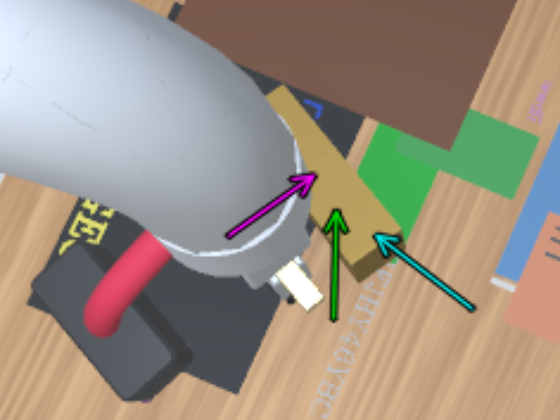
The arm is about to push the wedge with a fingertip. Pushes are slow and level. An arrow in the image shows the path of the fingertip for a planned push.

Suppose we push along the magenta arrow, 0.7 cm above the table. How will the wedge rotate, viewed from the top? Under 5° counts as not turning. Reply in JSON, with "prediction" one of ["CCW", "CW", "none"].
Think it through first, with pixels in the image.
The push goes from (228, 235) to (312, 176).
In the image, it goes mostly right.
The center of mass is at (335, 200). Projected to the push's height, it's at (337, 204).
The push's line passes above the center of mass.
Pushing right, above the center of mass, turns it clockwise.
Answer: {"prediction": "CW"}
